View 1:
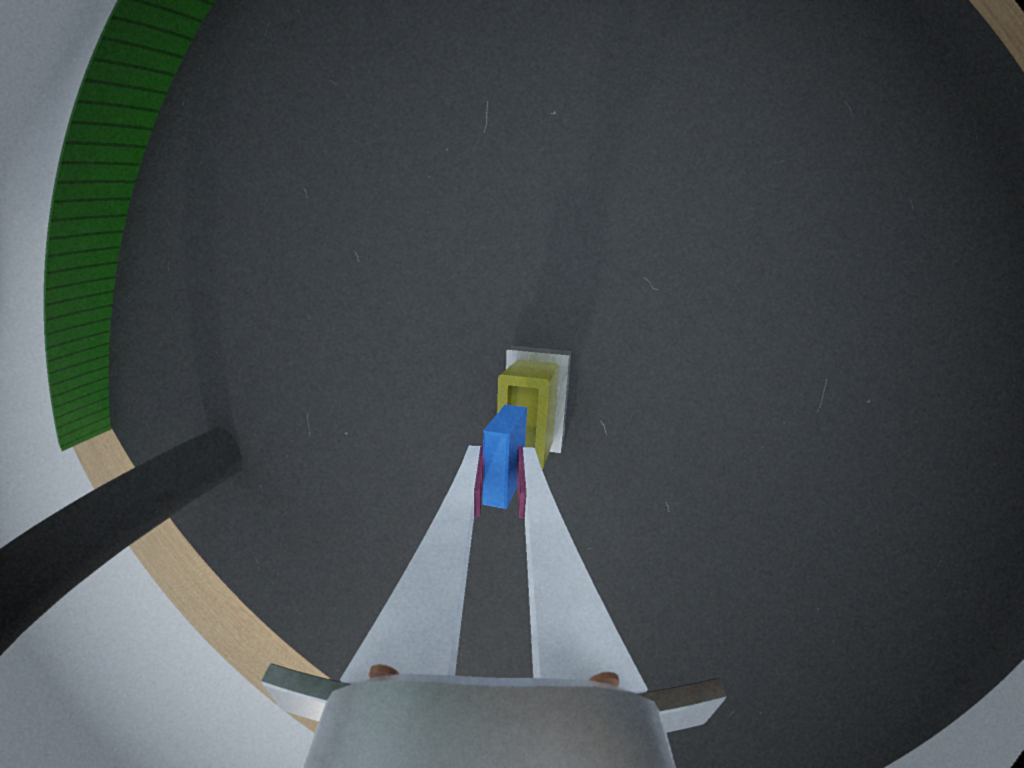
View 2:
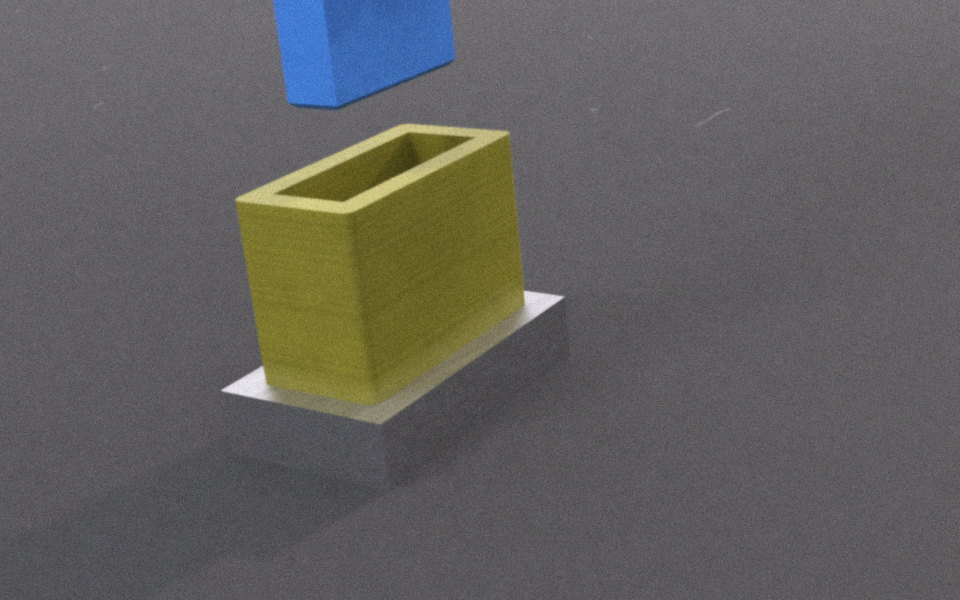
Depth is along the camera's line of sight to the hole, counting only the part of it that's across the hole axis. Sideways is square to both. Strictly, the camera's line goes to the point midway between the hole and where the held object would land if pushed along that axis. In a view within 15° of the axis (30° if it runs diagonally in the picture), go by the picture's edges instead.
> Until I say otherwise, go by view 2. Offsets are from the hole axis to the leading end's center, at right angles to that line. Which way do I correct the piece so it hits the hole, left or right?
left
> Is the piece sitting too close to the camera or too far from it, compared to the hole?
Too far
